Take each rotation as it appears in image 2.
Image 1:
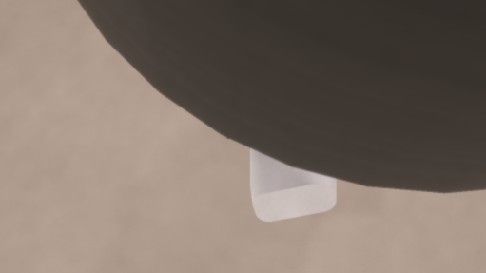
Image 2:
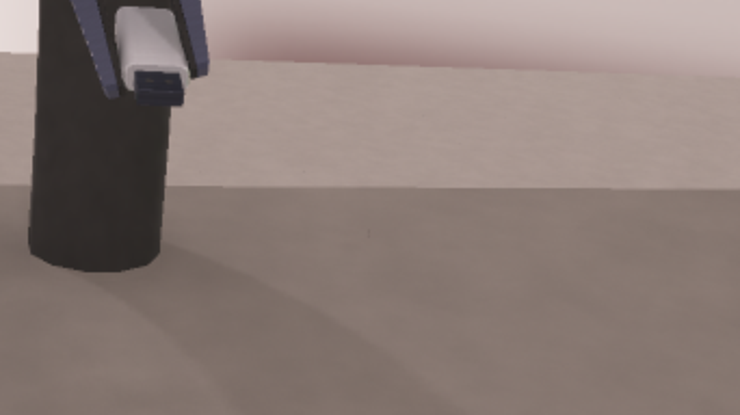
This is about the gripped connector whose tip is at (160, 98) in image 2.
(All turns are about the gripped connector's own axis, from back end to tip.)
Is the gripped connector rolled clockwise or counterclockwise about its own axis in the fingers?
Clockwise

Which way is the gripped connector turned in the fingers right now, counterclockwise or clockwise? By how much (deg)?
17° clockwise
